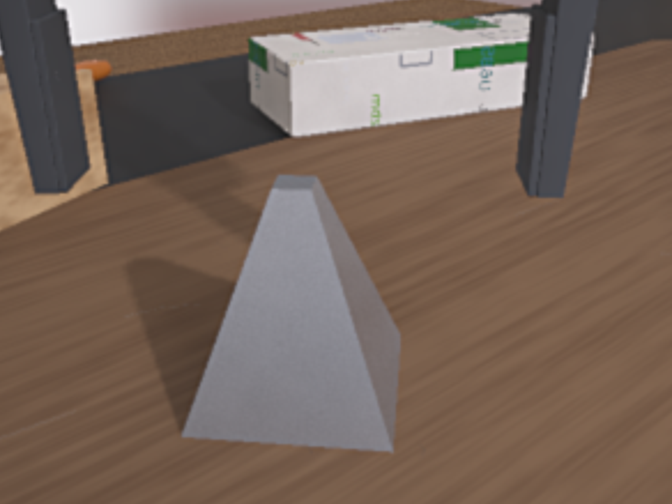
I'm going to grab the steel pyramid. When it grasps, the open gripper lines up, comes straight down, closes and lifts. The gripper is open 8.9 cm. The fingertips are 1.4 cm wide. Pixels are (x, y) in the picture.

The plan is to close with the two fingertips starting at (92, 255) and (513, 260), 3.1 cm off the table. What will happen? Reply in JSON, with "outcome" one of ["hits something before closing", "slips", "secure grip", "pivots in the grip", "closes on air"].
{"outcome": "secure grip"}
